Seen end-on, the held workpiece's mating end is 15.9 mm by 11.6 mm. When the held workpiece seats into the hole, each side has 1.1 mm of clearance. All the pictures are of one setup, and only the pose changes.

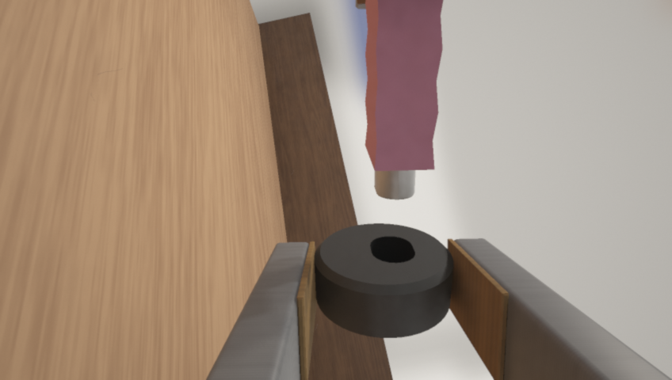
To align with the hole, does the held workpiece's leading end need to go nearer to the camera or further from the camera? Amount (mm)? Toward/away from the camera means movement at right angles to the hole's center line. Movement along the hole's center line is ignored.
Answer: 0.0 mm

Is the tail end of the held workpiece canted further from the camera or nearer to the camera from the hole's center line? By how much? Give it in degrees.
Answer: 0 deg

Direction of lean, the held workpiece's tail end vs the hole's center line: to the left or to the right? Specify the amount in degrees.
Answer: 0 deg

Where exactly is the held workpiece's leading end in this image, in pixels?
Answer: (393, 191)

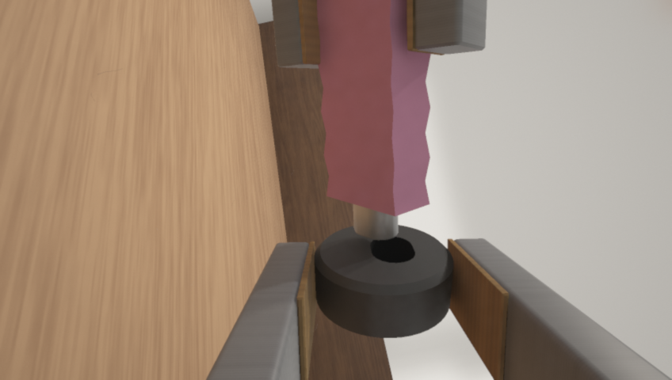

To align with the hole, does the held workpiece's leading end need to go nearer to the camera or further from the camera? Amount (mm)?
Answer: 4.3 mm nearer

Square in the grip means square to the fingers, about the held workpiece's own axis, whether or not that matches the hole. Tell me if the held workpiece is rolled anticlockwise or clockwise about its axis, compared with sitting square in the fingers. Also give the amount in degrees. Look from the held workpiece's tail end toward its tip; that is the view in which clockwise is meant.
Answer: 16 deg clockwise

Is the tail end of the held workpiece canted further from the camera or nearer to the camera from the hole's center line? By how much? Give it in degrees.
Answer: 4 deg further

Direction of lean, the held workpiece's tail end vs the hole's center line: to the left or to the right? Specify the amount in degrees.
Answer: 3 deg left

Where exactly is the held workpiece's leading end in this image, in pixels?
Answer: (375, 231)

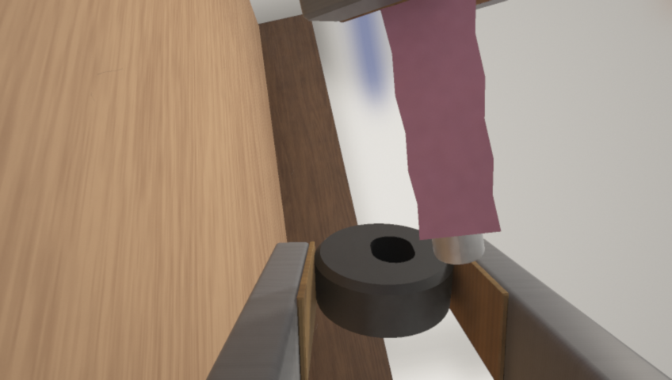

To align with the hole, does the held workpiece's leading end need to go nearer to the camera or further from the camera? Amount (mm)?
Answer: 22.1 mm further

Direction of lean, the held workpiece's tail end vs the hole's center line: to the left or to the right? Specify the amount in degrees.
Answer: 11 deg left

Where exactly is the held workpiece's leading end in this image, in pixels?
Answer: (458, 248)

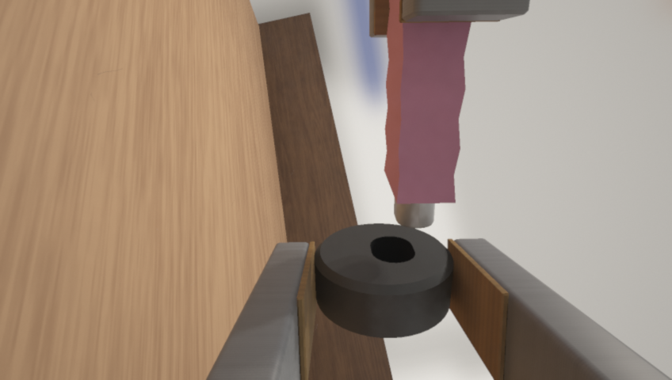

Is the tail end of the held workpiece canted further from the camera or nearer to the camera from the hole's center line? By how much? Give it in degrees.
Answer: 0 deg

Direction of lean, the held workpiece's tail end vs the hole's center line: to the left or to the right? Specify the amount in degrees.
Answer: 0 deg

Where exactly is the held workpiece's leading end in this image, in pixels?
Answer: (413, 218)

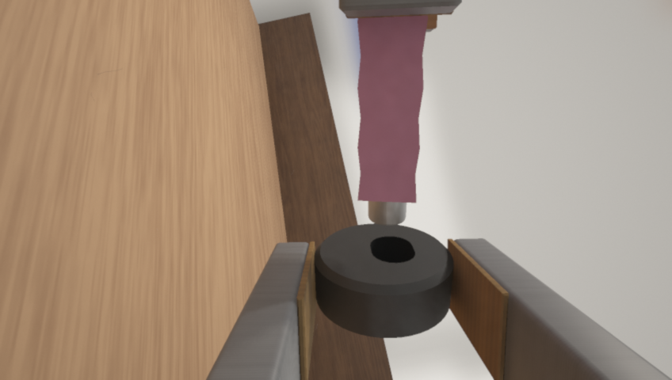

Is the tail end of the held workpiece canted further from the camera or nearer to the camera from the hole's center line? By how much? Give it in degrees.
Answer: 2 deg nearer

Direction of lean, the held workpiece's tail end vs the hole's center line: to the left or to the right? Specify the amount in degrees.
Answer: 0 deg

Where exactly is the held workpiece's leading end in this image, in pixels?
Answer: (387, 214)

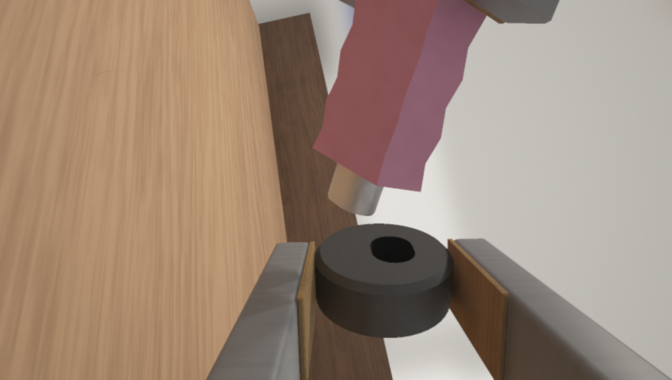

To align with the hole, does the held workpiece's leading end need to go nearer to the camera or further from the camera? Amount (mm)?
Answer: 9.7 mm further

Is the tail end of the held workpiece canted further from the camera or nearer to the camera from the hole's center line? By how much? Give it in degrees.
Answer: 6 deg further

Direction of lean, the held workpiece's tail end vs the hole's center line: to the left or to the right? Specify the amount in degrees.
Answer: 18 deg right

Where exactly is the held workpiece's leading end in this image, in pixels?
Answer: (350, 204)

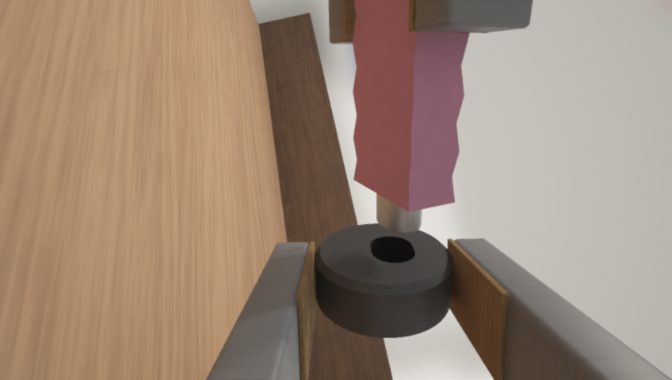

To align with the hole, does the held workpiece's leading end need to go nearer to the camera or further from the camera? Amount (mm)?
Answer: 0.5 mm nearer

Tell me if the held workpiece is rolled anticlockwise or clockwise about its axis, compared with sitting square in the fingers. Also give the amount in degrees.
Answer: 0 deg

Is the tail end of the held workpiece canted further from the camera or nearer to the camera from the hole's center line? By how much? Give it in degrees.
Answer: 0 deg

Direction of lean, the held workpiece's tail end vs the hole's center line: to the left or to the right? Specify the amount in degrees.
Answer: 0 deg

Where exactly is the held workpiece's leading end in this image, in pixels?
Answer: (398, 223)

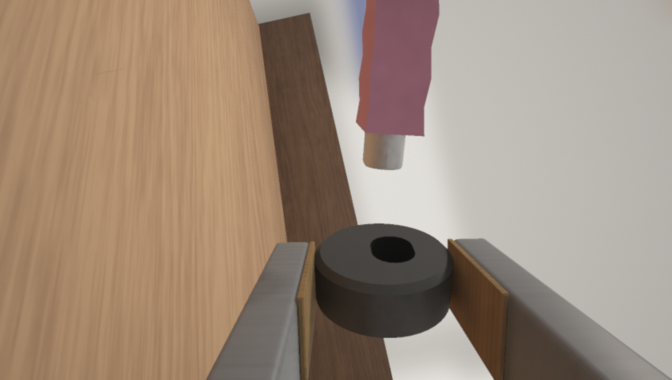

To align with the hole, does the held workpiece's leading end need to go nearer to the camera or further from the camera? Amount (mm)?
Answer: 2.3 mm nearer

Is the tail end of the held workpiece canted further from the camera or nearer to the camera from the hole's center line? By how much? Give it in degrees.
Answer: 4 deg further

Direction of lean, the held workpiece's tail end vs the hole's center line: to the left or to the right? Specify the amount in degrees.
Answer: 4 deg right

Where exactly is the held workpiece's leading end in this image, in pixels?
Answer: (381, 164)
